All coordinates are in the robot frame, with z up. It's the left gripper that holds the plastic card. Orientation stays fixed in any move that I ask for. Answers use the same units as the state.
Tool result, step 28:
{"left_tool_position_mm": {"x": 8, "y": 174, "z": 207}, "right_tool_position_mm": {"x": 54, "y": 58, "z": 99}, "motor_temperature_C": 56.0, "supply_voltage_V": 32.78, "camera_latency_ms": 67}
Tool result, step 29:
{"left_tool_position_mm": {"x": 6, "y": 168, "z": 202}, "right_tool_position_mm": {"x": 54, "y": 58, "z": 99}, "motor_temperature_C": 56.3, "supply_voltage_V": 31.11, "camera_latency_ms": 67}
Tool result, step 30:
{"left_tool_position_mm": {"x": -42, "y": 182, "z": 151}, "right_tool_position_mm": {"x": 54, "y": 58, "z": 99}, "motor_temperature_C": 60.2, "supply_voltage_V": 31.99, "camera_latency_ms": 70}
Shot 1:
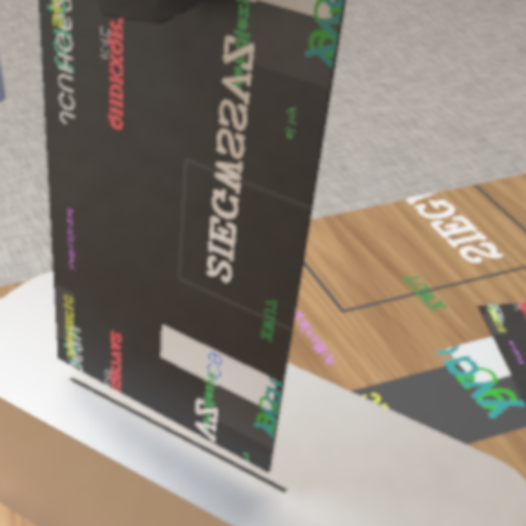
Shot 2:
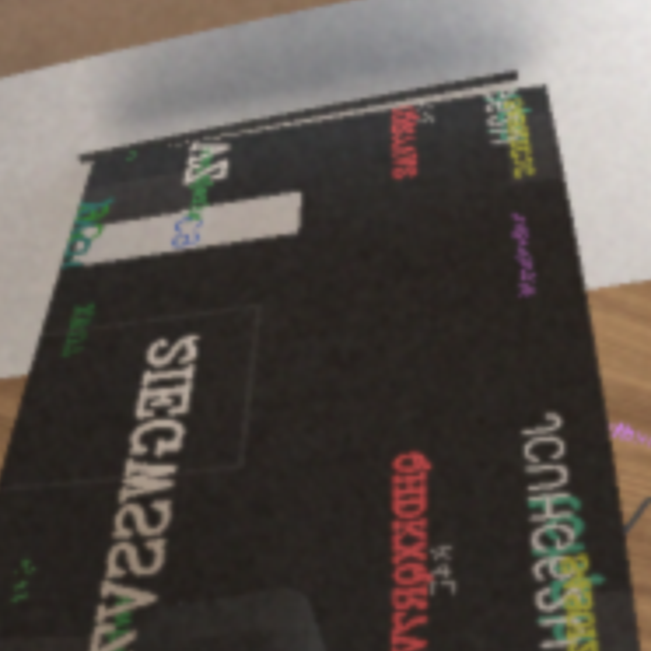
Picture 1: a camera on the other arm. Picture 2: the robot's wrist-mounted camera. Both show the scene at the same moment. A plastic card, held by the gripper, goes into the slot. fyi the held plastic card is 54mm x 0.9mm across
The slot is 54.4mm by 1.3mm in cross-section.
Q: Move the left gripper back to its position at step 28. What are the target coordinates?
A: {"x": 8, "y": 174, "z": 207}
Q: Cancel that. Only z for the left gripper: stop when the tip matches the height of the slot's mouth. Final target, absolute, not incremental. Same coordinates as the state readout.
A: {"x": -42, "y": 182, "z": 147}
